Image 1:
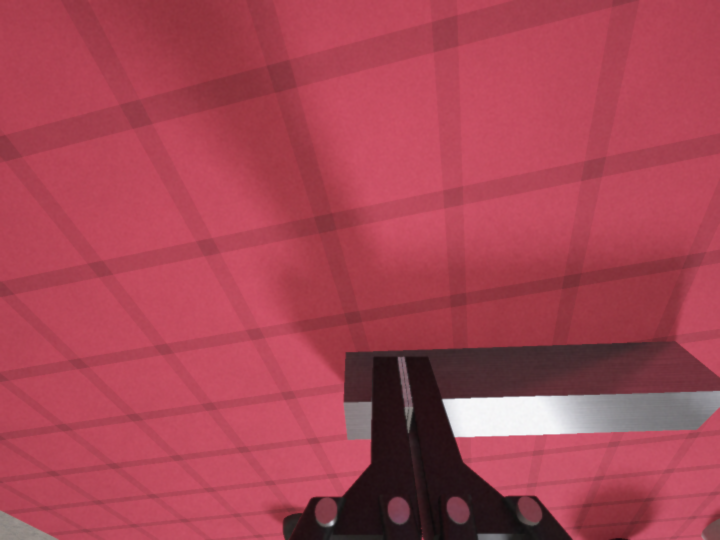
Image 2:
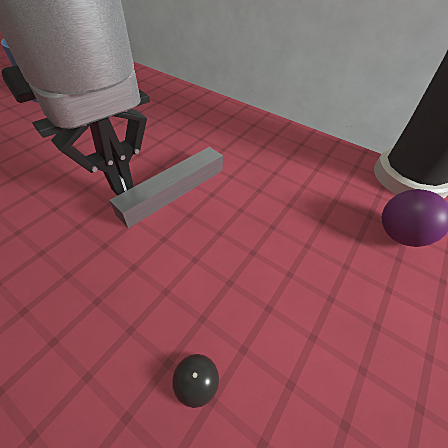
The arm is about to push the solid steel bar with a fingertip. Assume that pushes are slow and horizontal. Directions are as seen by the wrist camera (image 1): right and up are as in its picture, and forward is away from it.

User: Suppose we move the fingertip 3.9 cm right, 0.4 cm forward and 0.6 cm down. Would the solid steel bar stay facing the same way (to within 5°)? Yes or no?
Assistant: Yes

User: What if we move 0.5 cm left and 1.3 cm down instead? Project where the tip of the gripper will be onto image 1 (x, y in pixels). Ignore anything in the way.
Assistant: (384, 409)

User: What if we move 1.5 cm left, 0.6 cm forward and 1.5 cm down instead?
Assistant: (357, 406)
